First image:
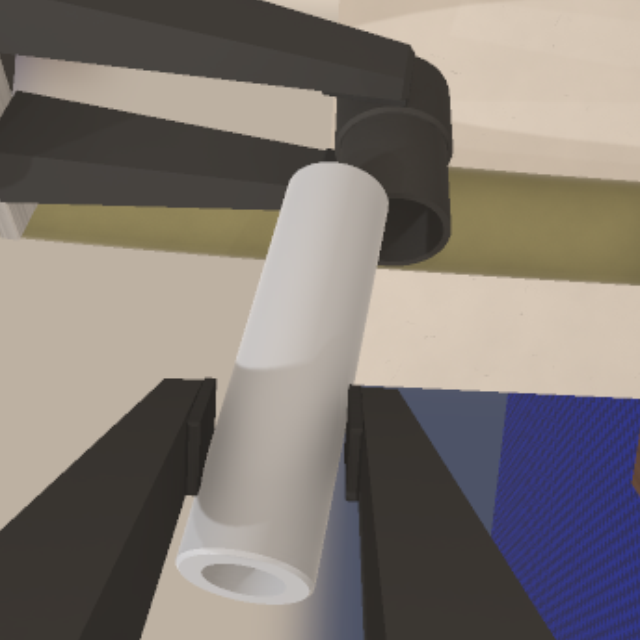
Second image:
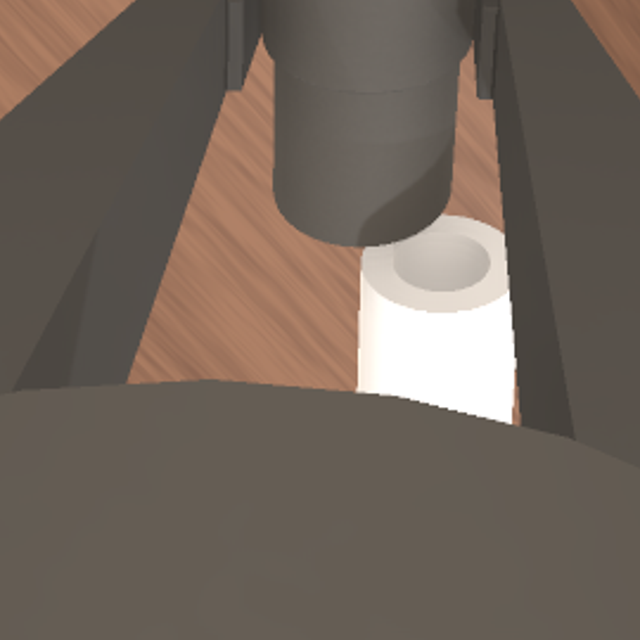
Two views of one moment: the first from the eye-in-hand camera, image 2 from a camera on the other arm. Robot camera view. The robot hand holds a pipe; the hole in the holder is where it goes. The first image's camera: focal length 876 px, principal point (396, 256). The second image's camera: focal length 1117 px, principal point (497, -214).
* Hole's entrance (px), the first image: (394, 231)
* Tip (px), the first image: (337, 199)
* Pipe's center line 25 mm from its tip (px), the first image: (315, 292)
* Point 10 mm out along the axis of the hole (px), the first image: (394, 266)
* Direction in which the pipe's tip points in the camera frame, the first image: [0.13, -0.76, 0.63]
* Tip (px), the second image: (441, 260)
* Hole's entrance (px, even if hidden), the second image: (363, 183)
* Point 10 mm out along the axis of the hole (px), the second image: (361, 239)
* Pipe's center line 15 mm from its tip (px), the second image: (437, 358)
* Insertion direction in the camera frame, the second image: [0.07, -0.94, -0.33]
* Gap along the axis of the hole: 1.7 mm
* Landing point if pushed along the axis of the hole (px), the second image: (442, 250)
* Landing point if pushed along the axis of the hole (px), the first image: (338, 193)
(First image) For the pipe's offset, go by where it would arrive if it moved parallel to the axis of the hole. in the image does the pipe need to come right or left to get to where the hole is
right
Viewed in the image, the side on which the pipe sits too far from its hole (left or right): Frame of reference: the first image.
Left
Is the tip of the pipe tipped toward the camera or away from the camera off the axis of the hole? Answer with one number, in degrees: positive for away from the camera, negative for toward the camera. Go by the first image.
1
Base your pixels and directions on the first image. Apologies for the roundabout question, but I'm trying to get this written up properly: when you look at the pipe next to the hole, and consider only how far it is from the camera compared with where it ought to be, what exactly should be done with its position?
Move it farther from the camera
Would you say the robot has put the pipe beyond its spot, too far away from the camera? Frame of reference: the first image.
No
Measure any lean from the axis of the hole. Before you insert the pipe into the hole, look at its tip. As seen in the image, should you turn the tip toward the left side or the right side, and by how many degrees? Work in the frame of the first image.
The left side, 8 degrees
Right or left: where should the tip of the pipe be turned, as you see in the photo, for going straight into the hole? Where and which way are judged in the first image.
left
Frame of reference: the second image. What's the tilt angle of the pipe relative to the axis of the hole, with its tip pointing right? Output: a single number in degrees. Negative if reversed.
-1
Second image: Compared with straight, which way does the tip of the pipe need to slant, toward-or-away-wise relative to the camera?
Toward the camera
